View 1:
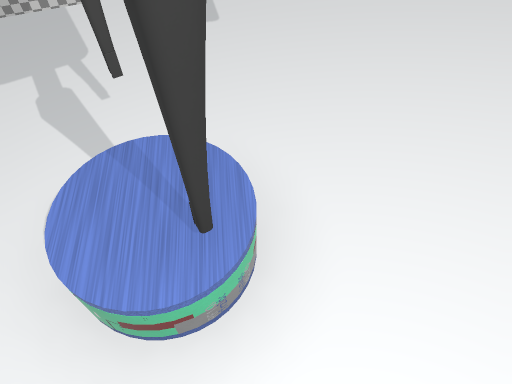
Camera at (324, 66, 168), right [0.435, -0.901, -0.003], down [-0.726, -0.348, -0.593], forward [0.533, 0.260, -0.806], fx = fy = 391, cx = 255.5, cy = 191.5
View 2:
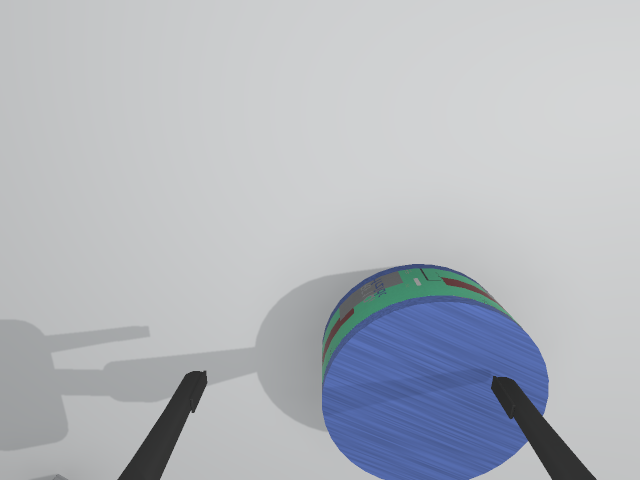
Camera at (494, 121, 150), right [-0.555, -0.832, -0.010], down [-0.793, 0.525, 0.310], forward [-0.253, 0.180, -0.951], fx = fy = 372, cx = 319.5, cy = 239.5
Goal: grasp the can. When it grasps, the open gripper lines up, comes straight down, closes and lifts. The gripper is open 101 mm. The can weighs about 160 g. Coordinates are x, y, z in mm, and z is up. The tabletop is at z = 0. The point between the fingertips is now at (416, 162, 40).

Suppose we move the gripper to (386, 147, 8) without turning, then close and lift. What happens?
It's held firmly, and lifts cleanly.

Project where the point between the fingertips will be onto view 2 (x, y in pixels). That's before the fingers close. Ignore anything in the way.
(410, 362)

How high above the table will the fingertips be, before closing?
8 mm

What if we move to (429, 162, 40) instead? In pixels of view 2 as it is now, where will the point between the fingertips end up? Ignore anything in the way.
(329, 351)
